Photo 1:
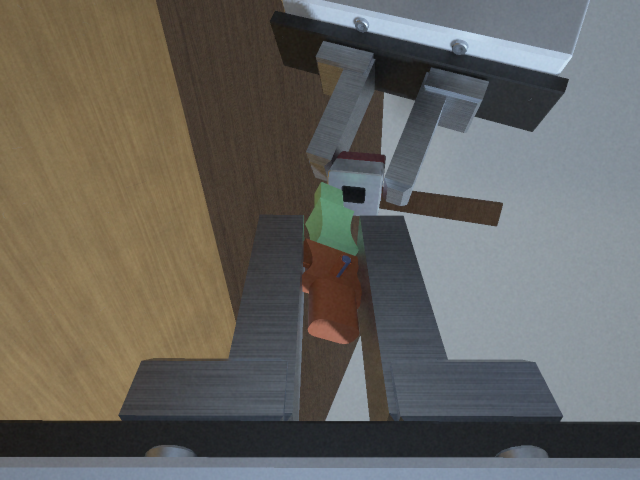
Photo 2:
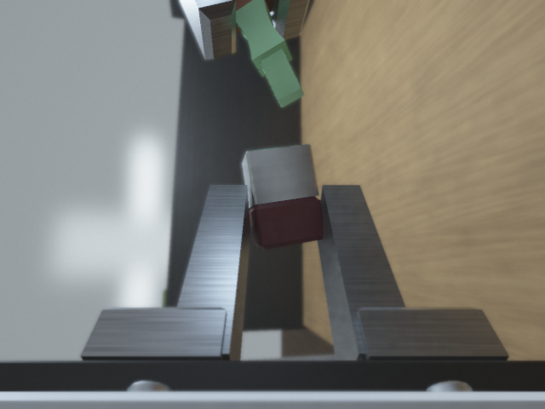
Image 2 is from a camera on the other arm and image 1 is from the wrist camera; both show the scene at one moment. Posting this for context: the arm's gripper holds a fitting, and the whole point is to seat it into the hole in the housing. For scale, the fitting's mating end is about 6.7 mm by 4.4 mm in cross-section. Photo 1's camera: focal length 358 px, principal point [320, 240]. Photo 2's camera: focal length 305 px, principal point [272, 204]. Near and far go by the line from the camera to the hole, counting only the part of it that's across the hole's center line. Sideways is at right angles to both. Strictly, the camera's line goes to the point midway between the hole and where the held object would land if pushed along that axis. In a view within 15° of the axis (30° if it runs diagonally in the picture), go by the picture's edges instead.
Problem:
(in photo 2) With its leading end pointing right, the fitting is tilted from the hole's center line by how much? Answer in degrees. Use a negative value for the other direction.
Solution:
15
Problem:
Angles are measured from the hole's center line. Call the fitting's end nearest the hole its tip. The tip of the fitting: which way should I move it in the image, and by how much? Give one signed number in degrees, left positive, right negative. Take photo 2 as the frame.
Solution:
15°
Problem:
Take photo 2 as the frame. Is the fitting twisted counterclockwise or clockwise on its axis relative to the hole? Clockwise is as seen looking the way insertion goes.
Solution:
clockwise
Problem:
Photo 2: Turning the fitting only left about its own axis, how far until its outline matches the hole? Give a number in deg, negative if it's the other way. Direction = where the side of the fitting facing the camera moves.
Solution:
-25
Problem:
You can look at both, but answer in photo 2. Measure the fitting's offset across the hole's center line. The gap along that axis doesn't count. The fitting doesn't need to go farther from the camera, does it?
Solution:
Yes, it does.
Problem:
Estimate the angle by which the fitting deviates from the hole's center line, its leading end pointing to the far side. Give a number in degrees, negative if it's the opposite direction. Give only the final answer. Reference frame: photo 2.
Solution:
-8
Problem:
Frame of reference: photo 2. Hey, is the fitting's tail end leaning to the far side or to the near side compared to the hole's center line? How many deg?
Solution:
far side, 8 degrees
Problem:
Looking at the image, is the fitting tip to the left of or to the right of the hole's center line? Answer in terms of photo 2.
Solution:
right
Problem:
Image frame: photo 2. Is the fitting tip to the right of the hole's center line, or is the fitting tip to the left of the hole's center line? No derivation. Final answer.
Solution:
right
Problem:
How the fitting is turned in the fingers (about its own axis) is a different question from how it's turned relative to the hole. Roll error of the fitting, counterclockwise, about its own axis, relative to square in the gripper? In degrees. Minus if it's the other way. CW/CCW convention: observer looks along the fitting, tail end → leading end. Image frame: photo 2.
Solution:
-25
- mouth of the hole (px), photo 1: [353, 194]
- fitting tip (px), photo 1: [328, 191]
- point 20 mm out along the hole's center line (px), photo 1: [343, 222]
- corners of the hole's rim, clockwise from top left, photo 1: [341, 185], [366, 187], [364, 204], [340, 201]
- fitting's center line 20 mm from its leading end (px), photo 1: [330, 237]
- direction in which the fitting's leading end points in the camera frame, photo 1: [0.00, -0.64, 0.77]
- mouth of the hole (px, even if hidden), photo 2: [274, 153]
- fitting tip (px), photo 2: [291, 98]
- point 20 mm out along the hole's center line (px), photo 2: [262, 80]
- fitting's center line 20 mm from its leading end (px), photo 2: [261, 35]
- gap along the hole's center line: 0.012 m
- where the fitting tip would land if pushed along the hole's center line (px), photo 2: [299, 146]
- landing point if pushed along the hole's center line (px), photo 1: [336, 177]
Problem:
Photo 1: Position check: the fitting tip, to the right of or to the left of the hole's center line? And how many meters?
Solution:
left, 0.007 m
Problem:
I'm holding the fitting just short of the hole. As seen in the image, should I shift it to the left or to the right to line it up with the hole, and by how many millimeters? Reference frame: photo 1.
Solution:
To the right, 7 mm
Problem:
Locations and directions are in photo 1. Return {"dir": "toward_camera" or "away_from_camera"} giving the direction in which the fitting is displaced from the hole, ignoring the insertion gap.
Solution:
{"dir": "toward_camera"}
